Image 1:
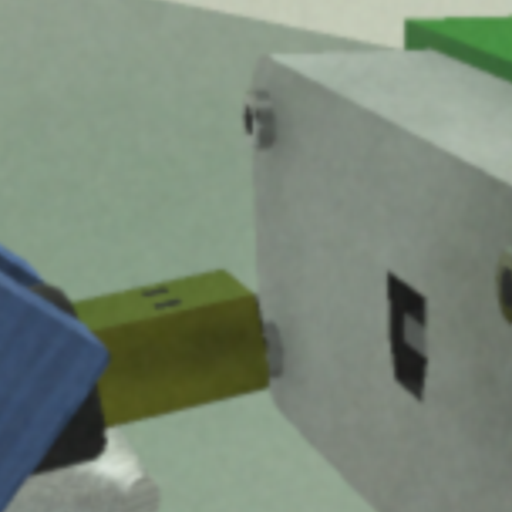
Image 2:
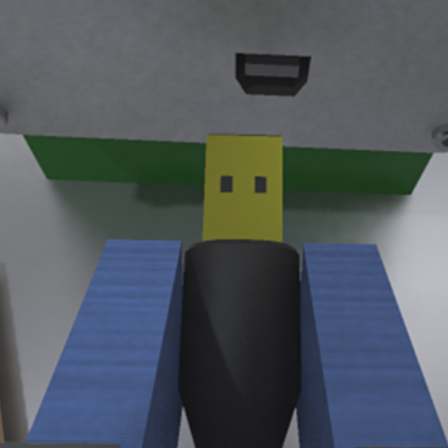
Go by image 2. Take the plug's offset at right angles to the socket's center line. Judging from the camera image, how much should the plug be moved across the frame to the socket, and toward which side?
2.8 mm toward the right
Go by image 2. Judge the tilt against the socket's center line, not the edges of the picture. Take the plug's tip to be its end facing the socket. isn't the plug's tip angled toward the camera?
yes
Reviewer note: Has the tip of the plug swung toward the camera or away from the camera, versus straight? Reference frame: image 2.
The tip has swung 8° toward the camera.
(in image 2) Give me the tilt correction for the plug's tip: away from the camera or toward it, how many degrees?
Away from the camera, 8°
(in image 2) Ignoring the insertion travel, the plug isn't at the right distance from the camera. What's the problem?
It's too close to the camera.
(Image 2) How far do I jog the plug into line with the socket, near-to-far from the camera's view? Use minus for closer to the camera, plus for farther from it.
+0.9 mm
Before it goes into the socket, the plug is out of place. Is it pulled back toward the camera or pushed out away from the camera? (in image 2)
Pulled back
